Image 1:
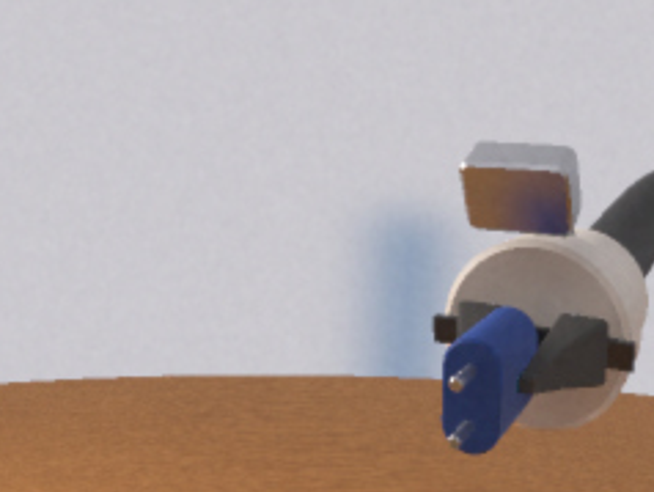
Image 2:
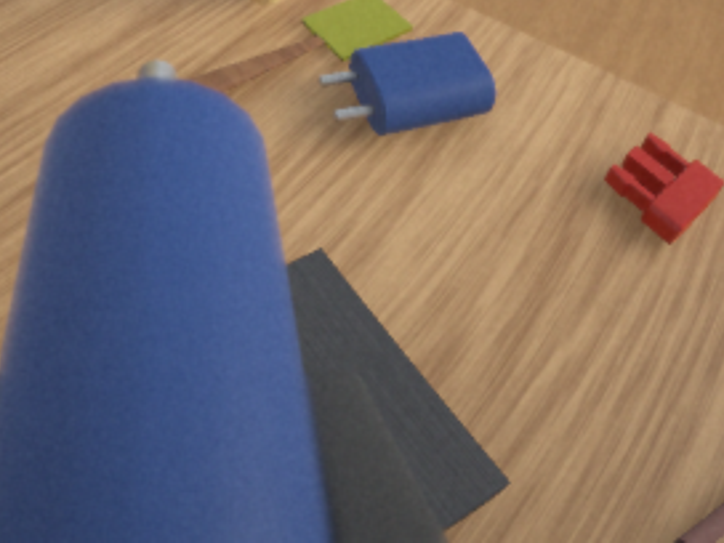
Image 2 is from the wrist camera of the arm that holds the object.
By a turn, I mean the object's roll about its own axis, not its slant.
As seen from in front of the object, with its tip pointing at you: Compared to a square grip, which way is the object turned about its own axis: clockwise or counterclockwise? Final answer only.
clockwise
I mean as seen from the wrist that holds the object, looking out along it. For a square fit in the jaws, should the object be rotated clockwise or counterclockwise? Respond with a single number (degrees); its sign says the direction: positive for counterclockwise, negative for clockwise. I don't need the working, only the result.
-2
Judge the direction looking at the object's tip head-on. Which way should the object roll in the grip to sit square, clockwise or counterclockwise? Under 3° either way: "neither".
neither
